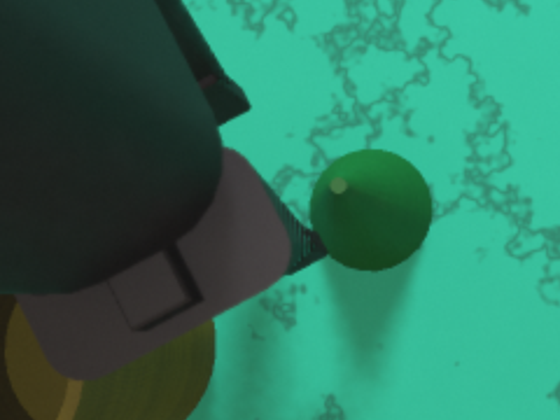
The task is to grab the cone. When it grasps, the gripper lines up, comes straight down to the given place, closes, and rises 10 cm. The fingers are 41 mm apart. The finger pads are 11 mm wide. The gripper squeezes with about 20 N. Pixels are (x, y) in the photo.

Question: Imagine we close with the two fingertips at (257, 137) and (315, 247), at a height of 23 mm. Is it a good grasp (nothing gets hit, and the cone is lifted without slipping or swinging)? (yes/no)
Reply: no
